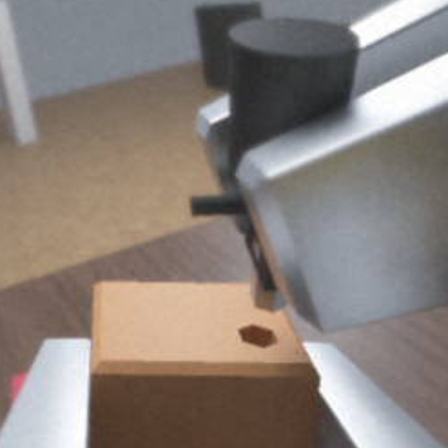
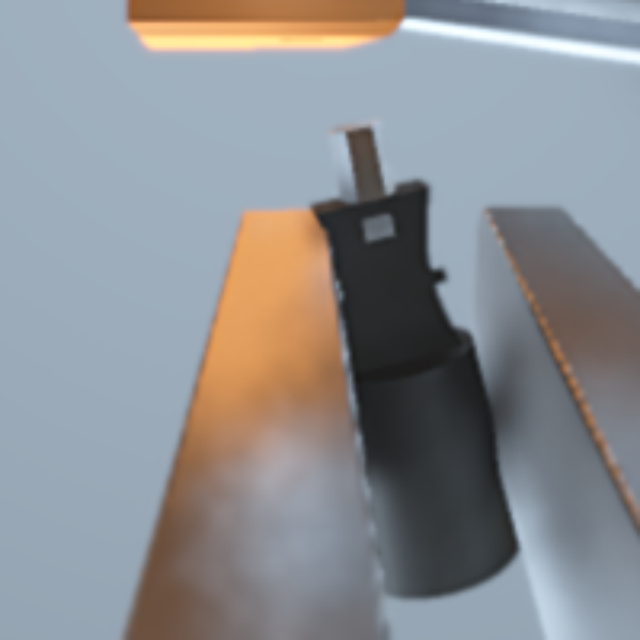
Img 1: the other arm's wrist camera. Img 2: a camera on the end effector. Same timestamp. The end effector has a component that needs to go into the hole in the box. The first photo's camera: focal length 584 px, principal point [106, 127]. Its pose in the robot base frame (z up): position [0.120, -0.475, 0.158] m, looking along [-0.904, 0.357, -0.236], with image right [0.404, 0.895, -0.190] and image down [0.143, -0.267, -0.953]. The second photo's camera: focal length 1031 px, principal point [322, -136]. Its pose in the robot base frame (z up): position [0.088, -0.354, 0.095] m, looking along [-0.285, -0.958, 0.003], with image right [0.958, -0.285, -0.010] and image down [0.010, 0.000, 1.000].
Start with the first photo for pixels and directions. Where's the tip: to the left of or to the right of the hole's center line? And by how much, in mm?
0.9 mm right
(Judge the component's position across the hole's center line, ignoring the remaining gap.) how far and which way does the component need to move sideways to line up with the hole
0.9 mm left
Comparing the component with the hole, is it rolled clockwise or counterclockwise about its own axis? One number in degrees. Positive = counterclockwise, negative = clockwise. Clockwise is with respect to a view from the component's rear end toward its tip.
1
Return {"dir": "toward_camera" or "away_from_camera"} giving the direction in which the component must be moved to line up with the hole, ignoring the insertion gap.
{"dir": "away_from_camera"}
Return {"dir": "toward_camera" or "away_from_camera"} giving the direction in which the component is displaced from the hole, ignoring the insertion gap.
{"dir": "toward_camera"}
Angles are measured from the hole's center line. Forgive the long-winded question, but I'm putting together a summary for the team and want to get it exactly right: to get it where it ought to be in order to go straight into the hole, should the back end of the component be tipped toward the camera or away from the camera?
Away
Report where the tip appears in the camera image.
[268, 300]
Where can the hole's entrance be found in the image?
[258, 335]
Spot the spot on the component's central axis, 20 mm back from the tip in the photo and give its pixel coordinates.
[281, 156]
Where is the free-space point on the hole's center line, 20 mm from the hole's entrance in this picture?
[270, 191]
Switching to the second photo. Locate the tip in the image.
[354, 126]
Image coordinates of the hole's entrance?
[311, 39]
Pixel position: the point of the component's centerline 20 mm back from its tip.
[404, 374]
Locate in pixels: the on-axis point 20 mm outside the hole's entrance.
[312, 293]
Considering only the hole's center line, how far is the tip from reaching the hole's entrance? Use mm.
7.1 mm
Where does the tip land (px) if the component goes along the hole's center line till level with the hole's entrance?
[353, 39]
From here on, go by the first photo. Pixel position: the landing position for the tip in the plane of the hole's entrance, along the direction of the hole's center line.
[263, 352]
